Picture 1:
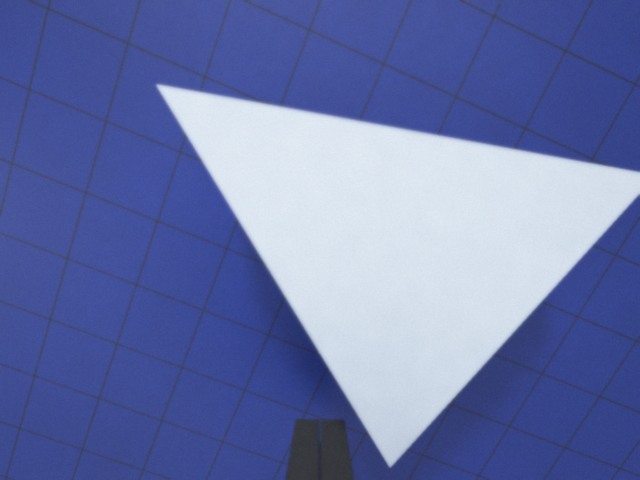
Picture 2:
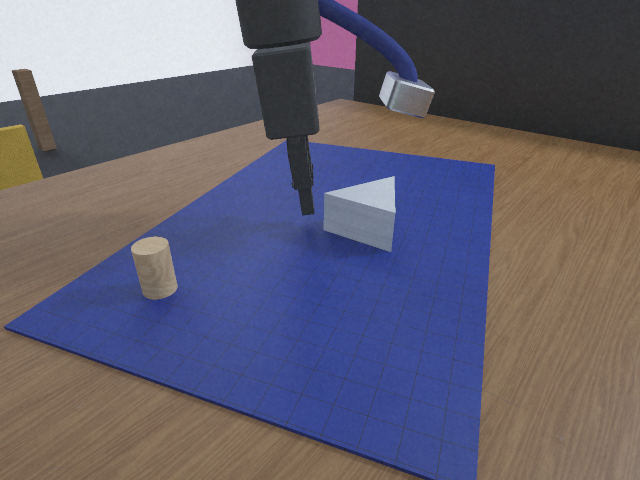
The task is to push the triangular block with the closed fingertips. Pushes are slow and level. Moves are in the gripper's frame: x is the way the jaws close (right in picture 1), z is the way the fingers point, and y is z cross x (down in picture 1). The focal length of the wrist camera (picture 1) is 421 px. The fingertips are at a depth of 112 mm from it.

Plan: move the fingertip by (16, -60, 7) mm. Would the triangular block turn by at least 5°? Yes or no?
Yes
